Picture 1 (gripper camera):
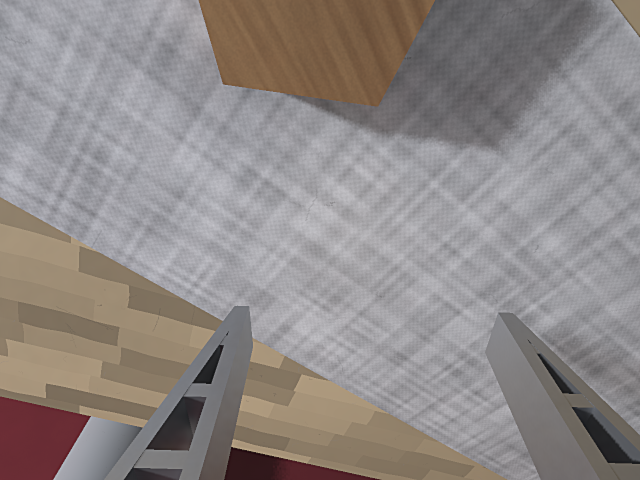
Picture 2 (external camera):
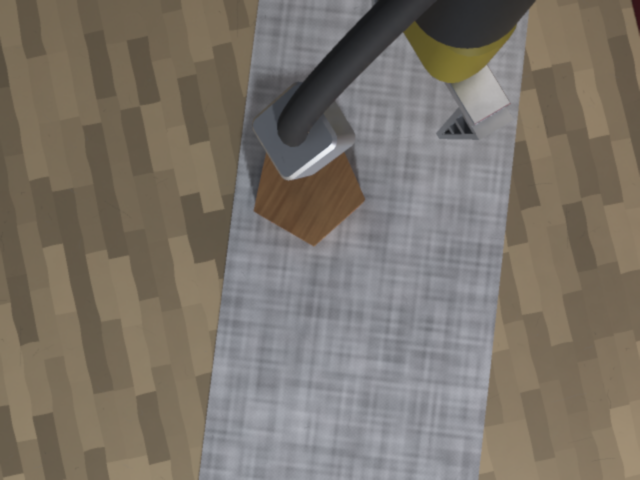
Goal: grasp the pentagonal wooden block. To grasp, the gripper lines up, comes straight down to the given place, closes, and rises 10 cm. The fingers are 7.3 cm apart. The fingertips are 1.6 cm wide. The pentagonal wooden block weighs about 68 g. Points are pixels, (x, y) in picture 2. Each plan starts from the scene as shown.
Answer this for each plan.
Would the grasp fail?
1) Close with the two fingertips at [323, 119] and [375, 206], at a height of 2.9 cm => Yes.
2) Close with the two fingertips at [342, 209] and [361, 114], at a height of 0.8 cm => Yes.
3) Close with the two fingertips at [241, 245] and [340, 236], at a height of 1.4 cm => Yes.
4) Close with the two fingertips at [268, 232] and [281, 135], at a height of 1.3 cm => No.
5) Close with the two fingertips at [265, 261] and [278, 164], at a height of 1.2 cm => Yes.
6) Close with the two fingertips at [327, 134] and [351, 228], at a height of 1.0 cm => No.
